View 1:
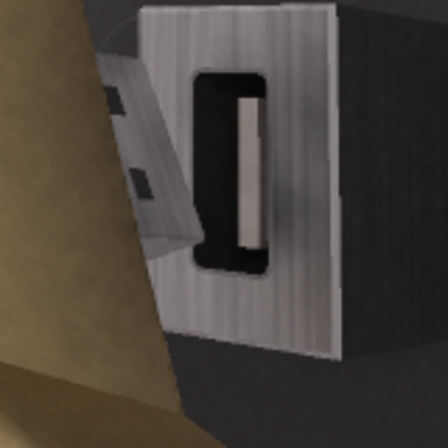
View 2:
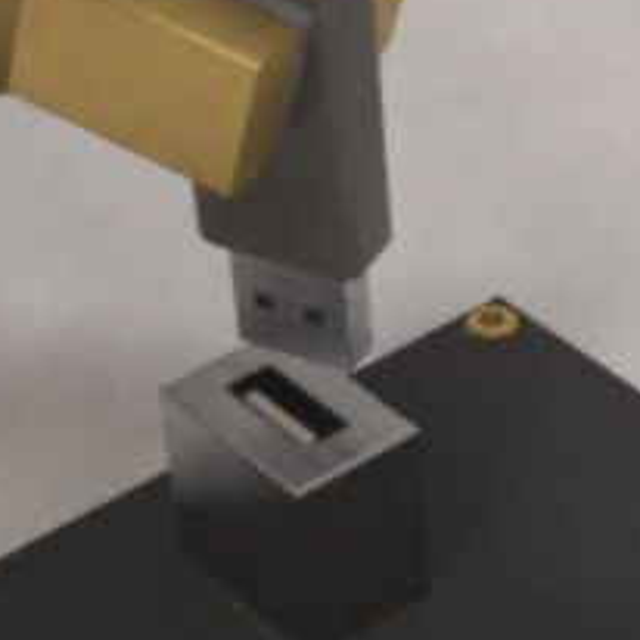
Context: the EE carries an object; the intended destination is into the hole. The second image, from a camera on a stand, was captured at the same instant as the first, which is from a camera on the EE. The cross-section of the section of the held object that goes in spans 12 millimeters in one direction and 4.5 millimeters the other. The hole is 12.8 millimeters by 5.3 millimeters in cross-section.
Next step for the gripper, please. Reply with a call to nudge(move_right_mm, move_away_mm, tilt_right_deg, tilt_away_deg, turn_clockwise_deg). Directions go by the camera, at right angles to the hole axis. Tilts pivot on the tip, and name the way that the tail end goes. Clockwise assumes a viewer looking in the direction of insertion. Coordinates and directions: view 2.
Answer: nudge(-2.3, -0.8, 0, 3, 23)
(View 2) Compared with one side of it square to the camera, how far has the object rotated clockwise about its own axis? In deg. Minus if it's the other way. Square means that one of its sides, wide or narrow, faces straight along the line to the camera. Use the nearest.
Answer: +33
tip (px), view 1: [145, 158]
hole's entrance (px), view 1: [230, 171]
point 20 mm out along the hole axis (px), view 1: [49, 170]
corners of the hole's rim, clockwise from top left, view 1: [193, 72], [267, 73], [268, 276], [193, 266]
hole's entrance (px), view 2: [287, 406]
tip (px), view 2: [306, 343]
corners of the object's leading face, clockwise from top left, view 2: [262, 312], [374, 346], [351, 375], [237, 340]
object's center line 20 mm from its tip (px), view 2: [288, 165]
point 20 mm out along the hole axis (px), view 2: [267, 226]
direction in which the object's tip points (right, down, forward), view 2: [0.06, 0.72, 0.69]
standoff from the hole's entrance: 6.3 mm
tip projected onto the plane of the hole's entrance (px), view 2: [311, 398]
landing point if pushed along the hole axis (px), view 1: [196, 159]
